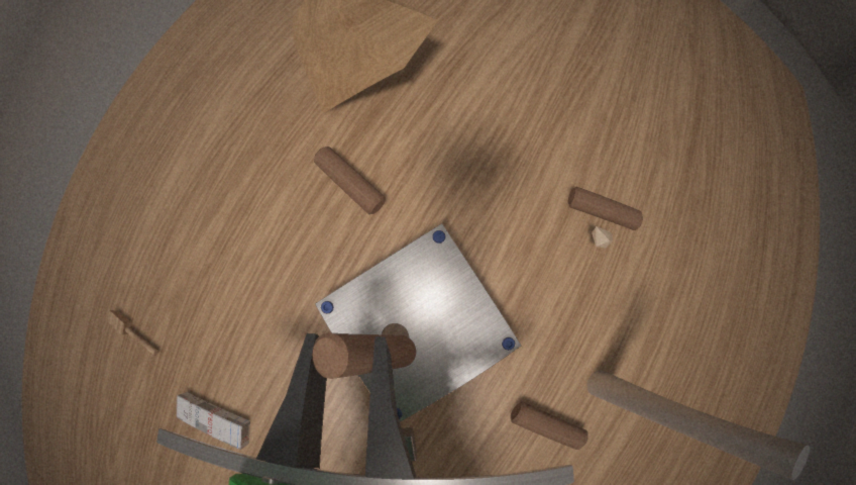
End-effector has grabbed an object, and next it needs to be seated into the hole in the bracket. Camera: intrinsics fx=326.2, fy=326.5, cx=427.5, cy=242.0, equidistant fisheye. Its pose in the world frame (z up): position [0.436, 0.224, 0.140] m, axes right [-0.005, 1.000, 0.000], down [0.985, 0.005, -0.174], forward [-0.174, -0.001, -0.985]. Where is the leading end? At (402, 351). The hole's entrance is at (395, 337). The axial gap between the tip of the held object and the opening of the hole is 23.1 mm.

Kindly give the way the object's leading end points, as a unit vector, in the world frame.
[0.10, 0.37, -0.93]
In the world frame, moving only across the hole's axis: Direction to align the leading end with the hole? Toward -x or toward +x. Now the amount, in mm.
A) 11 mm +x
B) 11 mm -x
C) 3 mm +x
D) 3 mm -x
D
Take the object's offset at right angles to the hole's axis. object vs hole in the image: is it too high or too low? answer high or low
low
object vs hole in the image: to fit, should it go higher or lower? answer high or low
high
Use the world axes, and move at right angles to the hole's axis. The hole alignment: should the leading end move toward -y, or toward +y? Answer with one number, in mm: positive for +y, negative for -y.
-6
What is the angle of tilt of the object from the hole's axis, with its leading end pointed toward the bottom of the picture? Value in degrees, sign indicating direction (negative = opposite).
6
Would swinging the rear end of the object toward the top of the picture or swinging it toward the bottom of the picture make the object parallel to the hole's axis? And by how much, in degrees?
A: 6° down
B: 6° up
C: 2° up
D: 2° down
A
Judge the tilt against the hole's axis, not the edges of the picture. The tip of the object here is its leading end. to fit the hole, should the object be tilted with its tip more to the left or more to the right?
left
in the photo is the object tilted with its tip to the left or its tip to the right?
right
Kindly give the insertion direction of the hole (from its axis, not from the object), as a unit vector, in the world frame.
[0.00, 0.00, -1.00]
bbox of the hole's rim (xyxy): [381, 323, 409, 350]
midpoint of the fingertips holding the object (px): (350, 343)
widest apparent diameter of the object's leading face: 25 px
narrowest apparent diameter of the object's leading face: 22 px
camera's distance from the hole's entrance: 16.8 cm
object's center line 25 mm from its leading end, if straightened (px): (397, 361)
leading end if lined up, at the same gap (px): (389, 343)
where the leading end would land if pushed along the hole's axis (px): (406, 344)
